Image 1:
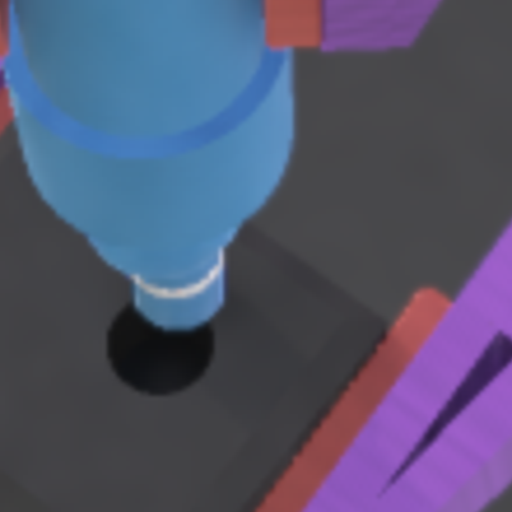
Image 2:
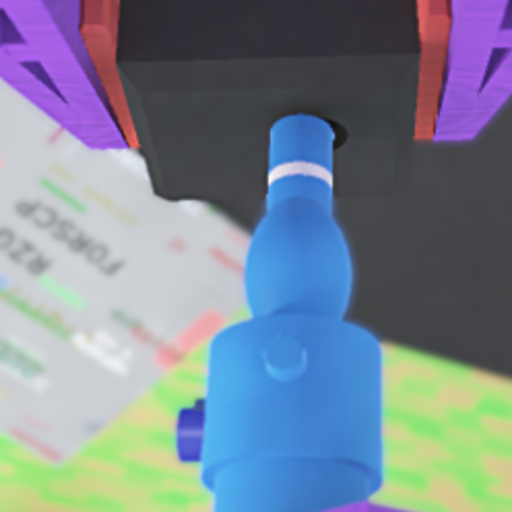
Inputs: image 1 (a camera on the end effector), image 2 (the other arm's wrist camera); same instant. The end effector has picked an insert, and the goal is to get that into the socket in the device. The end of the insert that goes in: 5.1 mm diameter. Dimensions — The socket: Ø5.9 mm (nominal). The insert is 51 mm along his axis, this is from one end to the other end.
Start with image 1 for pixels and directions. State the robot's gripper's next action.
Swing the insert's back end 3 degrees to the near side, pivoting on its tip. Shift the insert 1 mm left and 3 mm to the near side. Then slide it straight in.
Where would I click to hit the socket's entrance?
(160, 343)
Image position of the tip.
(179, 286)
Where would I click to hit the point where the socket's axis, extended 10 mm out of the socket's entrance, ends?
(149, 279)
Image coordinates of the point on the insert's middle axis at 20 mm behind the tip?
(157, 123)
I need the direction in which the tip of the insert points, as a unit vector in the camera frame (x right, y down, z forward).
[0.01, 0.39, 0.92]
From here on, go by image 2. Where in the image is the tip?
(301, 132)
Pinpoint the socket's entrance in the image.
(313, 136)
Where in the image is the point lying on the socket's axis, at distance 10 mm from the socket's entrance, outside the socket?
(315, 241)
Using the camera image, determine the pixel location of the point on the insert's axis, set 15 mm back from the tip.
(297, 295)
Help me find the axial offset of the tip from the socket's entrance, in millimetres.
1
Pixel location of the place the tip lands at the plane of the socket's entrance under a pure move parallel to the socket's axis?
(301, 118)
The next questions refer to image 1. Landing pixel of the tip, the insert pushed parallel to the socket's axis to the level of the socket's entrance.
(180, 295)
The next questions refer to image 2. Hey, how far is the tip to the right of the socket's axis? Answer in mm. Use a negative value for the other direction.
-1
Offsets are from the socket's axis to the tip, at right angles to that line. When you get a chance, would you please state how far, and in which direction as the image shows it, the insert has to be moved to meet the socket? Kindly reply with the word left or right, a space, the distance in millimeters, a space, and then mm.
right 1 mm
